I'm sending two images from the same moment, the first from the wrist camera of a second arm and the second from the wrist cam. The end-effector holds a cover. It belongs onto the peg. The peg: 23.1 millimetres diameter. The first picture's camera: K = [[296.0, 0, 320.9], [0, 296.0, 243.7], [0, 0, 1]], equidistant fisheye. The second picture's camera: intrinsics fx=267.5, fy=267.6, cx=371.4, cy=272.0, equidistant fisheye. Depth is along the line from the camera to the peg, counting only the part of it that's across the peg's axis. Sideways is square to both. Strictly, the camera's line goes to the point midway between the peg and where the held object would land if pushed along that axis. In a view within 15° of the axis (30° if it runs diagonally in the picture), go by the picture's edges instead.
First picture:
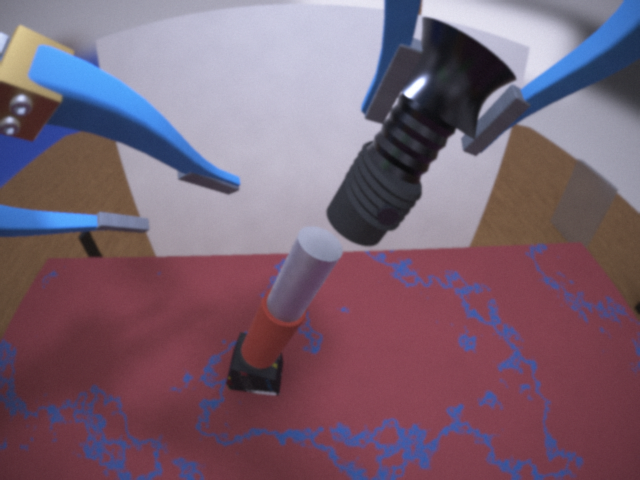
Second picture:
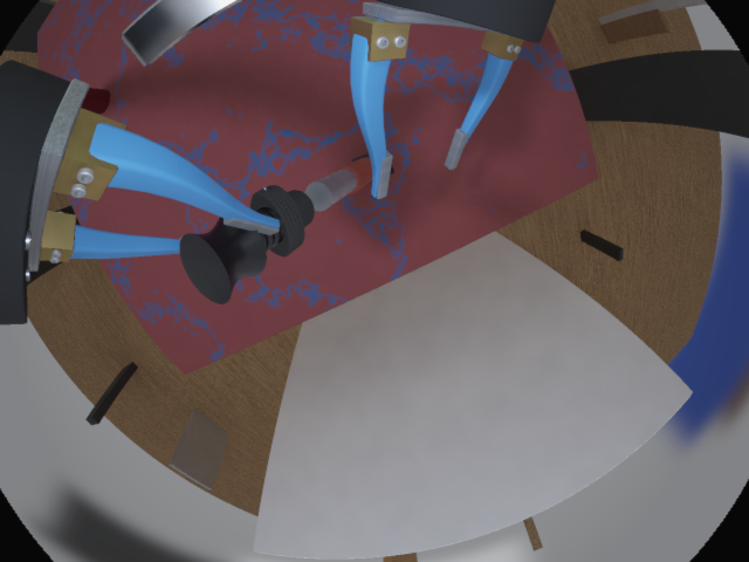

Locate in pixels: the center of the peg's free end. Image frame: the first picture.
(320, 243)
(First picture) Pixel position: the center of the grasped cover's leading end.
(354, 223)
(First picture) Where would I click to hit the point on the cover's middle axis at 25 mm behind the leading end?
(382, 181)
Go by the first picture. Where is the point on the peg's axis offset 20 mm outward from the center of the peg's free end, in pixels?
(338, 211)
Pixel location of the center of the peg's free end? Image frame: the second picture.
(317, 196)
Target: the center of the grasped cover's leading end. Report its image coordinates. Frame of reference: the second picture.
(297, 208)
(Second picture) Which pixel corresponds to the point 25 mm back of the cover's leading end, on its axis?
(277, 221)
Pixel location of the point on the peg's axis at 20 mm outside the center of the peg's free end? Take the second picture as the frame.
(304, 204)
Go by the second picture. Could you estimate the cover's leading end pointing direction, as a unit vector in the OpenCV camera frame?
[0.32, -0.50, 0.80]
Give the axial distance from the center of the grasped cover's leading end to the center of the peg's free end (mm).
16
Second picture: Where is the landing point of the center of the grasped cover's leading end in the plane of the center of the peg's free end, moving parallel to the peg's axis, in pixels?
(308, 202)
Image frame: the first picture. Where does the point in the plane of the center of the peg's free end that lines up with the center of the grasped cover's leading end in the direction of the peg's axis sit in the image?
(339, 247)
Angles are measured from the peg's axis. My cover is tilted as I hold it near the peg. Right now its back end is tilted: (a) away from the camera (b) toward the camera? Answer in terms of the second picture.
a
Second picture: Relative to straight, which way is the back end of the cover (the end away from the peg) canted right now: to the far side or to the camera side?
Far side
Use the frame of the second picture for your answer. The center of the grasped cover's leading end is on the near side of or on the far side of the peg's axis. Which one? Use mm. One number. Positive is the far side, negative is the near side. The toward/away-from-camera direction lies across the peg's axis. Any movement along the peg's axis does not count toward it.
10
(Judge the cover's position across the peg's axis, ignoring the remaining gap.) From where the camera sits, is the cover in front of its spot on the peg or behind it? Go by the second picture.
behind
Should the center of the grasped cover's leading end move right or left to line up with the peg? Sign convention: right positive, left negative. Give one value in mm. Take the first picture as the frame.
-9
